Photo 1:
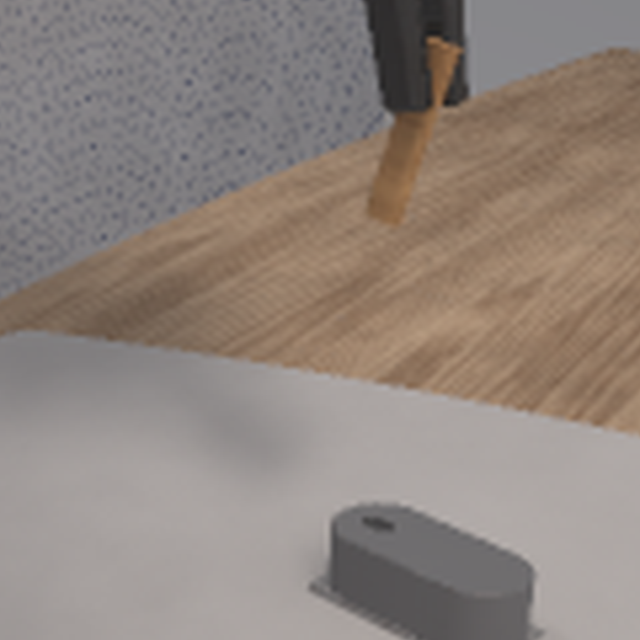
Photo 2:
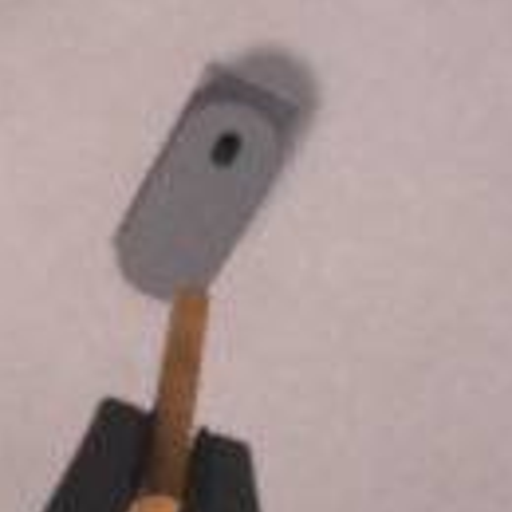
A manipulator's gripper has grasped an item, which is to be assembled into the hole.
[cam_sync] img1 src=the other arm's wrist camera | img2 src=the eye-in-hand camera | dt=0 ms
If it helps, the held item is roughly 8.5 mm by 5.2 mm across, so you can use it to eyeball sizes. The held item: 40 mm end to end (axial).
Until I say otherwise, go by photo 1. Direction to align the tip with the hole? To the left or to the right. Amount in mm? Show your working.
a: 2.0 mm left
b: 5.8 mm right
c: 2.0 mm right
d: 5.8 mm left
Tip at (382, 218), hole at (378, 524)
Gap along the axis ≈ 72.8 mm
Pushed straight in, it lands at (369, 527)
Its miss has a component of 8.5 px to the left
Scale that way ≈ 4.3 px/mm
Offset = 8.5 / 4.3 = 2.0 mm
Final answer: c
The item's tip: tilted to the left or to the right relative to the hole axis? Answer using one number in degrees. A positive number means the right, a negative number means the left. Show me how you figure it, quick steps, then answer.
Tip at (382, 218)
30 mm back along its center line: (426, 87)
If it were straight, that would be at (387, 78)
The difference has a component of 39.3 px to the right
At about 5.02 px/mm, that's 39.3 / 5.02 = 7.8 mm
Its back end leans asin(7.8 / 30) = 15° that way, so its tip points to the left
Final answer: -15
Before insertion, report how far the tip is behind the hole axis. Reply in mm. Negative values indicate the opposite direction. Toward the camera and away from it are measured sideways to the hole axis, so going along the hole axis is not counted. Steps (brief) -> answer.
Photo 1: tip at (382, 218), hole at (378, 524)
Photo 2: tip at (190, 303), hole at (226, 149)
Let g be the gap along the axis, d the offset away from photo 1's camera, and s the offset to the right in photo 1
s ≈ -2.0 mm
In photo 1 it looks 64.6 mm out along the axis: 0.9 g + 0.44 d = 64.6
In photo 2 it looks -2.8 mm across the axis (right is positive): 0.94 d + 0.34 s = -2.8
Solving: g = 72.9 mm, d = -2.3 mm
Final answer: -2.3
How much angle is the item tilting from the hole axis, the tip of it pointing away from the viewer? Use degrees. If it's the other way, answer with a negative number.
7
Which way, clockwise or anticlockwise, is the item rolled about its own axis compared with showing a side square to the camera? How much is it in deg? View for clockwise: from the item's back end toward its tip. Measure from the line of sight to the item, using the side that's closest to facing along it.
Hard to tell from this view: somewhere between 62 deg clockwise and 1 deg clockwise. A closer look or another angle would help.
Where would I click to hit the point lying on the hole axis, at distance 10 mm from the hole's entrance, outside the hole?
(380, 485)
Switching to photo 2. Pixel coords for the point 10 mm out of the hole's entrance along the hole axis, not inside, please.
(224, 166)
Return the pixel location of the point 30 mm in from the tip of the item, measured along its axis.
(166, 454)
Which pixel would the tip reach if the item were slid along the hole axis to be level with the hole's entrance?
(214, 143)
